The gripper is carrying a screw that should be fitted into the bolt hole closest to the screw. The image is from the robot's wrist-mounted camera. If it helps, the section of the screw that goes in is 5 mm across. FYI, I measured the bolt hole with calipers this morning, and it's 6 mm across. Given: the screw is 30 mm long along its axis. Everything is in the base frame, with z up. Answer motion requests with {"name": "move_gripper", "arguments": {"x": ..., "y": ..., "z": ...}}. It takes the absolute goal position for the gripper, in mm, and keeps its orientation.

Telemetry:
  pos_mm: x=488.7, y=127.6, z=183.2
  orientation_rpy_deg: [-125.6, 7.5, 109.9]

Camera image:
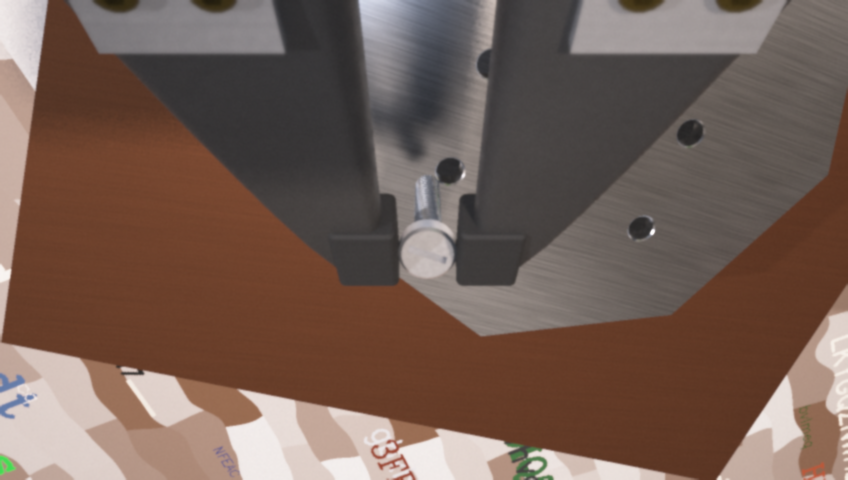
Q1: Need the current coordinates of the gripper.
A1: x=488.7, y=127.6, z=183.2
